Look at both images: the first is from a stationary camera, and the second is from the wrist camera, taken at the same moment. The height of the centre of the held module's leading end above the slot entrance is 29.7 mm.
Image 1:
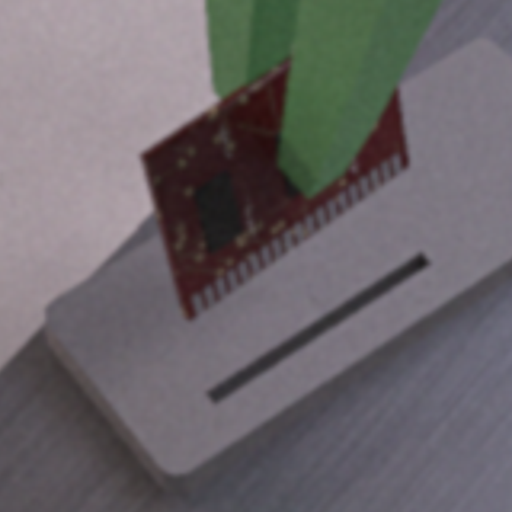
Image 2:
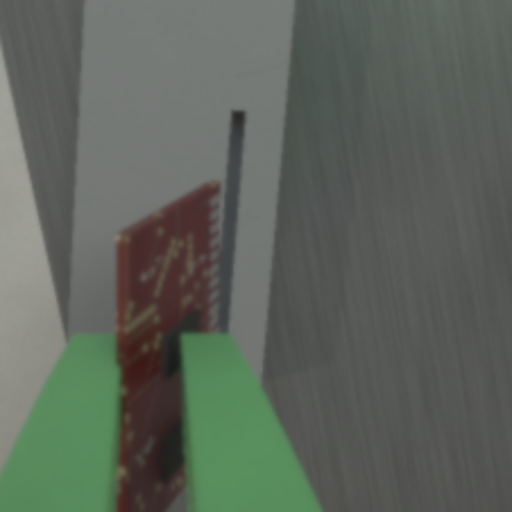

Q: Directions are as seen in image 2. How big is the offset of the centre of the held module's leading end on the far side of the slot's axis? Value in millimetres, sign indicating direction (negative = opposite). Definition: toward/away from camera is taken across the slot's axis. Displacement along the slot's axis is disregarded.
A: 4.9
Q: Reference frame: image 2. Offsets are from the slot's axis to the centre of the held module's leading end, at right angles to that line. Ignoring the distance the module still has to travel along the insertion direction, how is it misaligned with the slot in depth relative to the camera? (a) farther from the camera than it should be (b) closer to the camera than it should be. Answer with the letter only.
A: a
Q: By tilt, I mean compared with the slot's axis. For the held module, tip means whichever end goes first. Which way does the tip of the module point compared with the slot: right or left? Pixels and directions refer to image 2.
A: Right
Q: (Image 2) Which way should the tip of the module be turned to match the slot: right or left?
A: Left
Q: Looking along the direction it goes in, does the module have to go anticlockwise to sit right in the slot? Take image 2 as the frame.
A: No
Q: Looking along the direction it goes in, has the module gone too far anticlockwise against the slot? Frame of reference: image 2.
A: Yes
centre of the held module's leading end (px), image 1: (299, 240)
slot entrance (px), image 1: (320, 326)
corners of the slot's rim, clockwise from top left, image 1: (204, 392), (421, 251), (432, 263), (215, 405)
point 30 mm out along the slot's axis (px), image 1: (328, 222)
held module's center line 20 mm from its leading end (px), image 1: (277, 136)
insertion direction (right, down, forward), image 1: [-0.02, 0.50, 0.87]
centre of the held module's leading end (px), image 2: (213, 315)
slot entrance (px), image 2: (229, 225)
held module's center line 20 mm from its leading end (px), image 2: (158, 366)
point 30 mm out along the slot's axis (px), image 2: (217, 284)
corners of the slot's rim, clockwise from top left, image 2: (231, 109), (246, 111), (227, 337), (213, 335)
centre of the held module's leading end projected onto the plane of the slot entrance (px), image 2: (226, 252)
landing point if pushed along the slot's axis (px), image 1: (293, 343)
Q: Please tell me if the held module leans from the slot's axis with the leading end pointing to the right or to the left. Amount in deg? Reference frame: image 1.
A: 10 degrees right
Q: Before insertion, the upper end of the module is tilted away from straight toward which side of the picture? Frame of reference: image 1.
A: Left
